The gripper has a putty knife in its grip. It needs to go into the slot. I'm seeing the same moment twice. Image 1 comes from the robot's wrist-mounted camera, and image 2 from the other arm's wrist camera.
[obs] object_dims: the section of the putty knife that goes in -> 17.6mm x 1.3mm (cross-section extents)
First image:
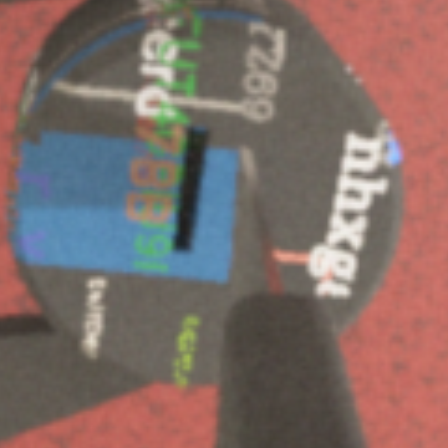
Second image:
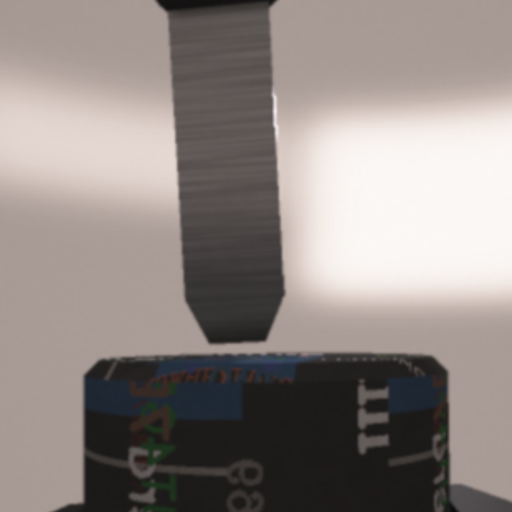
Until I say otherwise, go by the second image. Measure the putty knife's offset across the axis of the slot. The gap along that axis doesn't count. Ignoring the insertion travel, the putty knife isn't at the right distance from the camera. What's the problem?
It's too far from the camera.
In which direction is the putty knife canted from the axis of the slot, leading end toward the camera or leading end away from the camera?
away
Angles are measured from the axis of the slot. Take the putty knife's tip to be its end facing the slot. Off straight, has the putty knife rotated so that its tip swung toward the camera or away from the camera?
Away from the camera
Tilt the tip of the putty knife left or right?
Left
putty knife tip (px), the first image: [237, 190]
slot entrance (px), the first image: [189, 191]
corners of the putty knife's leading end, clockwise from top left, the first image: [237, 157], [241, 157], [237, 223], [232, 223]
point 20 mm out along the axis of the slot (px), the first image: [202, 249]
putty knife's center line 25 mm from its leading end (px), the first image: [249, 257]
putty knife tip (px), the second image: [237, 343]
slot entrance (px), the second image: [238, 357]
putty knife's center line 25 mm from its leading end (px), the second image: [229, 199]
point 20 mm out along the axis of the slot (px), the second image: [237, 236]
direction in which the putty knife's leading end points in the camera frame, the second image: [0.06, 1.00, 0.03]
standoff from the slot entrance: 2.3 mm
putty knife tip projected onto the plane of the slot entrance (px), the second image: [237, 356]
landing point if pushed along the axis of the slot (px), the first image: [235, 184]
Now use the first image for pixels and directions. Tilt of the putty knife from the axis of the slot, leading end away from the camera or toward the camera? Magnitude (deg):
3.3 deg away
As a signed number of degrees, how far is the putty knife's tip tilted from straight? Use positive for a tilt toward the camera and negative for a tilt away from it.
-3.3°
